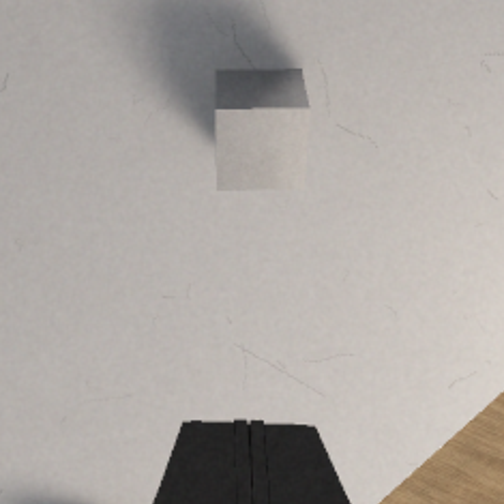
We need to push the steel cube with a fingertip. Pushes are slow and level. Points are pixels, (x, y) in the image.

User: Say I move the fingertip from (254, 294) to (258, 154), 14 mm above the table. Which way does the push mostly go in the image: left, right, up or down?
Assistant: up

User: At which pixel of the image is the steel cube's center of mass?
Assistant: (259, 129)

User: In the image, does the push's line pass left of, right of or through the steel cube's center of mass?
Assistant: Through it

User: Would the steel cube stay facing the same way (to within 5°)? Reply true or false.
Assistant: true
